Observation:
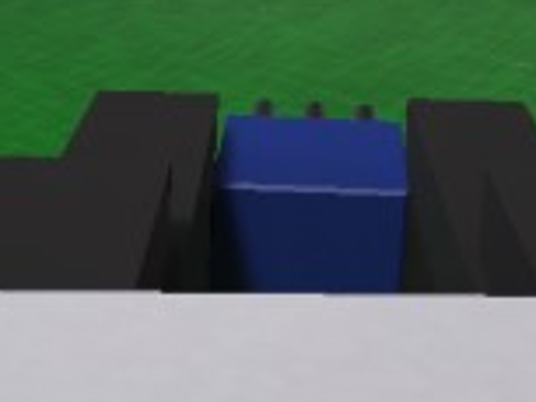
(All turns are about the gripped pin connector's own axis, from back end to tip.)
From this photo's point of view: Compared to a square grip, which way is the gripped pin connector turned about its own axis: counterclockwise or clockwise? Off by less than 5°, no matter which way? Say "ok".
ok
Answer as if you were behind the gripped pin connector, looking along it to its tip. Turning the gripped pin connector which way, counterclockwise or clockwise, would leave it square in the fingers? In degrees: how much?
0°
